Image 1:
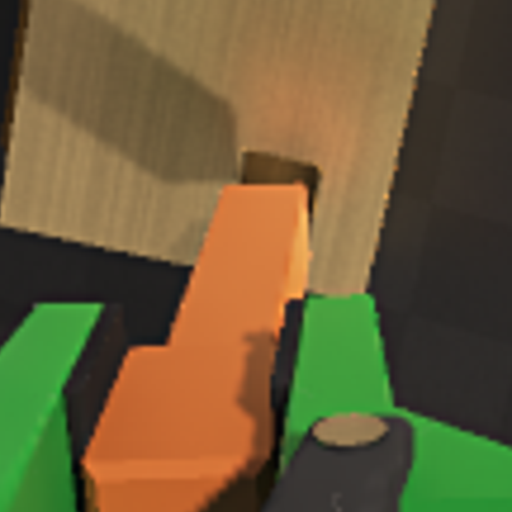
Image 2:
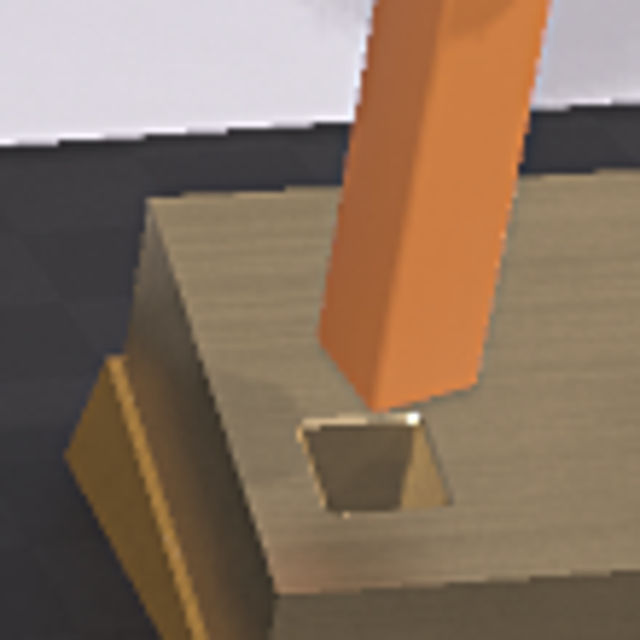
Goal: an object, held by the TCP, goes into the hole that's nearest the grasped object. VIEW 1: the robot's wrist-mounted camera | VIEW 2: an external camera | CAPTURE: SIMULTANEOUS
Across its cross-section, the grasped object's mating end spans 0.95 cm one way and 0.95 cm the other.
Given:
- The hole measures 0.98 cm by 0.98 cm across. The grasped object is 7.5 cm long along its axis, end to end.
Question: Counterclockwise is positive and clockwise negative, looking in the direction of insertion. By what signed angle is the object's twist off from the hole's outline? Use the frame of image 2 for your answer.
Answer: +15°
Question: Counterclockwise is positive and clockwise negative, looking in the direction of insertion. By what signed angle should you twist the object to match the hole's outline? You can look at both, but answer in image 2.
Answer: -15°
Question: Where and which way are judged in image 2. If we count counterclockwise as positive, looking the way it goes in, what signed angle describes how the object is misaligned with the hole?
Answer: 15°
